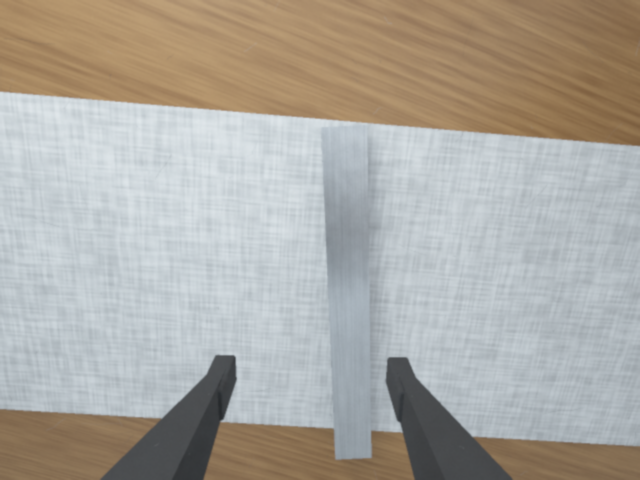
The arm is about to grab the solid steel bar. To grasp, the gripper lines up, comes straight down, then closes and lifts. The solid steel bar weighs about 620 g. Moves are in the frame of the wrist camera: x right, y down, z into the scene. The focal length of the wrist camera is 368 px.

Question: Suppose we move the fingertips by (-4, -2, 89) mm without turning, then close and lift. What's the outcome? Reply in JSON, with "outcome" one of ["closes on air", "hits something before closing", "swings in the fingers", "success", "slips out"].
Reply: {"outcome": "hits something before closing"}

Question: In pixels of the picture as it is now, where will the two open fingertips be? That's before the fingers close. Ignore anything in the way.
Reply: (261, 319) and (357, 321)

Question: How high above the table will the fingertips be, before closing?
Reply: 6 mm

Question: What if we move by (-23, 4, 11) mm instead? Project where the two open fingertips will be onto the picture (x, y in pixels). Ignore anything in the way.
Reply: (191, 369) and (331, 371)

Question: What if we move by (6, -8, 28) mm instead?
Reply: (260, 334) and (387, 336)
